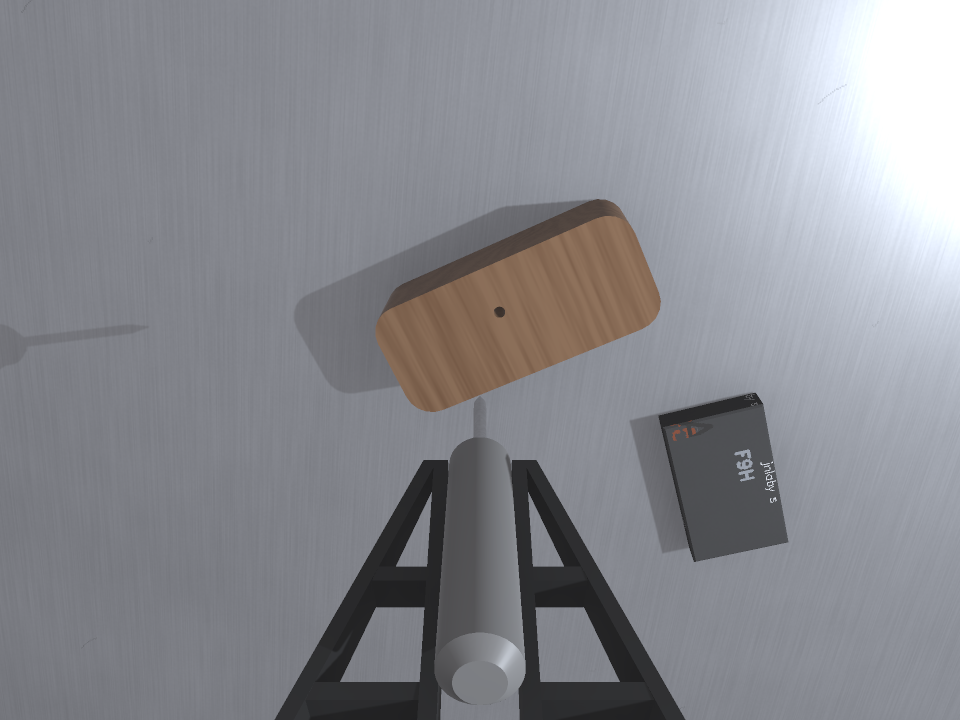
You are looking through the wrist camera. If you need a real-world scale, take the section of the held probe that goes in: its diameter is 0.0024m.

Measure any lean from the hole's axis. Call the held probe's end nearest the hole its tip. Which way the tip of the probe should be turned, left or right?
It should be turned to the right.
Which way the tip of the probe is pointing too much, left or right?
It points too much to the left.
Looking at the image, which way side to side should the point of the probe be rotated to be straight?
Right
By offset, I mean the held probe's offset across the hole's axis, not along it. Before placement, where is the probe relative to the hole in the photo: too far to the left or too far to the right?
It's too far to the left.
